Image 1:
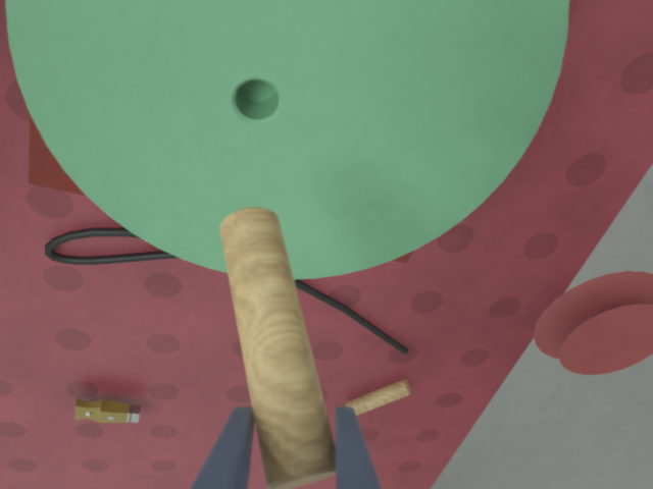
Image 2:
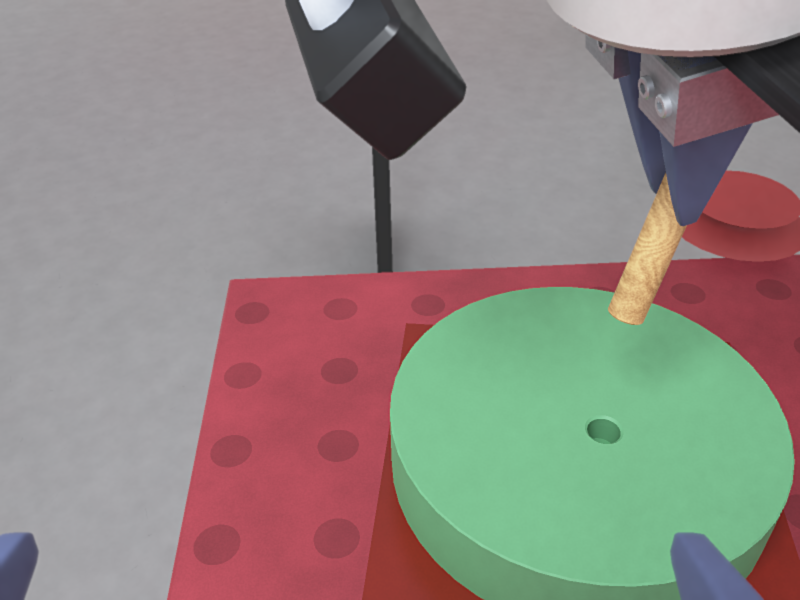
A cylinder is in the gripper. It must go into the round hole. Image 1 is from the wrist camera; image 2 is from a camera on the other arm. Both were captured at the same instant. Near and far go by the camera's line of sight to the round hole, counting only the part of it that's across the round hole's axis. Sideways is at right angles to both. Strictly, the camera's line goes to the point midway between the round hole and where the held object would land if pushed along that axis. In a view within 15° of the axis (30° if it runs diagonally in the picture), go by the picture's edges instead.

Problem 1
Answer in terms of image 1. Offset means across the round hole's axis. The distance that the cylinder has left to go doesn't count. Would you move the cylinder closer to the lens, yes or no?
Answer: No
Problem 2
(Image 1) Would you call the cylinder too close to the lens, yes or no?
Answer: Yes
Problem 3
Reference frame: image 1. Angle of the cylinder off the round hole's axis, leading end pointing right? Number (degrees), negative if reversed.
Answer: -11
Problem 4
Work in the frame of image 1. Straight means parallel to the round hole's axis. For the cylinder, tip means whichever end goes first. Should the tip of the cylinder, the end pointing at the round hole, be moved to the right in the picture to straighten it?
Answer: Yes
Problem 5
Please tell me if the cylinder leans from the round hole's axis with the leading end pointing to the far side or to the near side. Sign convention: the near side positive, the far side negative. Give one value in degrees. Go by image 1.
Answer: 18
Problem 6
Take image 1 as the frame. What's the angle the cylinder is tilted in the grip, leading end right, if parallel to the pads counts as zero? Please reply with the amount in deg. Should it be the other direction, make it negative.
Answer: -14
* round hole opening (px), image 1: (257, 101)
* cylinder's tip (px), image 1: (249, 222)
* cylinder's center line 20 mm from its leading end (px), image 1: (270, 322)
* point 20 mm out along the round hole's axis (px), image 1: (256, 142)
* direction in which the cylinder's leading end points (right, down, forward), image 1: [-0.24, -0.85, 0.47]
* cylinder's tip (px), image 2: (624, 316)
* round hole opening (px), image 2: (604, 429)
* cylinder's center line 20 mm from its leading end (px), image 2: (651, 256)
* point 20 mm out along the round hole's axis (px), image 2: (613, 388)
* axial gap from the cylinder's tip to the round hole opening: 51.6 mm
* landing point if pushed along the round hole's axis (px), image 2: (599, 433)
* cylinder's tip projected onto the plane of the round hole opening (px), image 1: (252, 94)
